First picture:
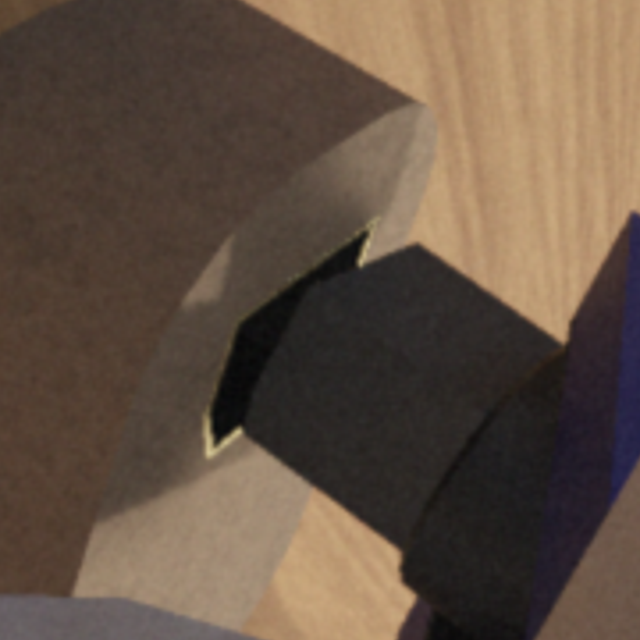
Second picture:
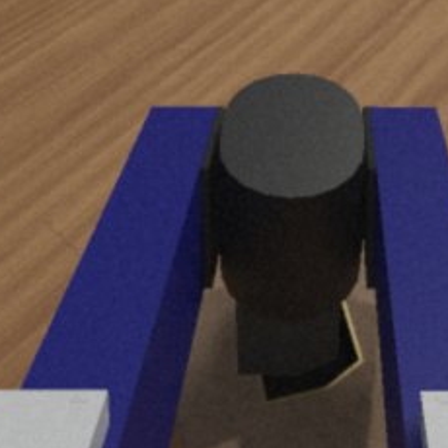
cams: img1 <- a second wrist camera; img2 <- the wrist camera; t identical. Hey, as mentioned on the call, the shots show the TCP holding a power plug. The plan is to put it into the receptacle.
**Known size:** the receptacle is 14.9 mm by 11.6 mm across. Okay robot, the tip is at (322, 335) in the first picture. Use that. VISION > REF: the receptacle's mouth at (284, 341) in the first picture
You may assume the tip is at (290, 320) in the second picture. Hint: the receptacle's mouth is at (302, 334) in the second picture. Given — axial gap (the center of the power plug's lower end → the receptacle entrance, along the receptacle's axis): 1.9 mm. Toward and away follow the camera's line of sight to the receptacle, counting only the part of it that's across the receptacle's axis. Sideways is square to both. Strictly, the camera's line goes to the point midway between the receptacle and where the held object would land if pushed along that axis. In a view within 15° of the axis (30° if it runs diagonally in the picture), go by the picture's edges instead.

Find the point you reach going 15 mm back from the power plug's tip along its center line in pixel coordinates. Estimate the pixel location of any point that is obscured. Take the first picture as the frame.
(516, 475)
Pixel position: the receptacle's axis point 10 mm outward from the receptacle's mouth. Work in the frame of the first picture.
(418, 424)
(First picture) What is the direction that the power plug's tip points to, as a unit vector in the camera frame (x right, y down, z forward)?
[-0.82, -0.53, 0.19]
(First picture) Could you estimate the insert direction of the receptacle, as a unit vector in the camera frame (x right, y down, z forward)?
[-0.86, -0.47, 0.19]
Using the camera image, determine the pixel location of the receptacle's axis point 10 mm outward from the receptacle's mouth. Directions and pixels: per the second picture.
(298, 279)
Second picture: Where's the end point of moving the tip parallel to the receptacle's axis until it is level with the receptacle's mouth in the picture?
(290, 330)
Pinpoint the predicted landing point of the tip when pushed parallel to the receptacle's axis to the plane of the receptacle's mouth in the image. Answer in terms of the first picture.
(298, 320)
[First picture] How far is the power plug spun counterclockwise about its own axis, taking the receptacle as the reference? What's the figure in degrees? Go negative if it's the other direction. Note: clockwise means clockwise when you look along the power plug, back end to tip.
-14
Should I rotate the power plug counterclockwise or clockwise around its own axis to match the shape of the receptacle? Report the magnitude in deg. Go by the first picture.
counterclockwise, 14°
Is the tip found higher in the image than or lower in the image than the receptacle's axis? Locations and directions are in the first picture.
higher
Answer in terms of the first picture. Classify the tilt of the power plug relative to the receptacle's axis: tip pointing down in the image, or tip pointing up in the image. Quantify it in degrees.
up, 4°
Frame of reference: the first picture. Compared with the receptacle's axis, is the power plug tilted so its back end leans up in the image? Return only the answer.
no
